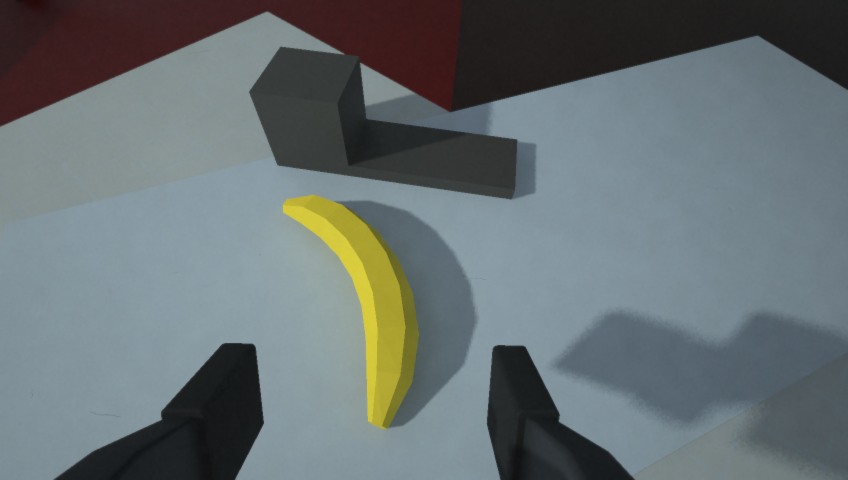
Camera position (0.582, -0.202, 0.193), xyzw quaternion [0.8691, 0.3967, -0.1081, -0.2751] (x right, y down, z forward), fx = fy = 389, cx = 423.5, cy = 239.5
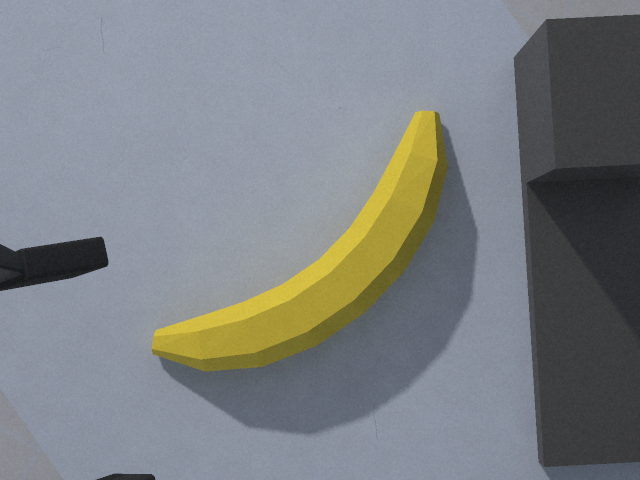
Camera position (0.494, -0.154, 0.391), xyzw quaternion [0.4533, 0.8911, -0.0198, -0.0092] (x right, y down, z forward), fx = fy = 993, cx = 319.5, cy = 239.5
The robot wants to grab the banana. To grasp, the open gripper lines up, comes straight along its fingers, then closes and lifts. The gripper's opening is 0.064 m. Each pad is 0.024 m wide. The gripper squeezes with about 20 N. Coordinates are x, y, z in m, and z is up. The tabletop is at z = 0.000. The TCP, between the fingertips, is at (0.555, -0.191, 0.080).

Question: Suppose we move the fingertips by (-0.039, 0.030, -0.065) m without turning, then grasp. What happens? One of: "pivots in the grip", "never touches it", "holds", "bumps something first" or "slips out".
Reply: holds

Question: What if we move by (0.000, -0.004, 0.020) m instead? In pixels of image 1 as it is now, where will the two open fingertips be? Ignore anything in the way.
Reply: (218, 374) and (492, 375)

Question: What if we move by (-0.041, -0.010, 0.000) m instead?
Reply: (165, 303) and (371, 305)
